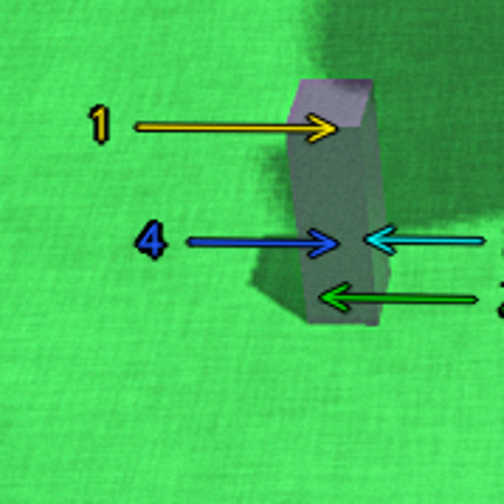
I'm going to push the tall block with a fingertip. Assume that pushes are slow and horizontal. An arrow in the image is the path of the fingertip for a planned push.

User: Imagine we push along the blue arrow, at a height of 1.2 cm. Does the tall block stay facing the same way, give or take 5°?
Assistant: No.
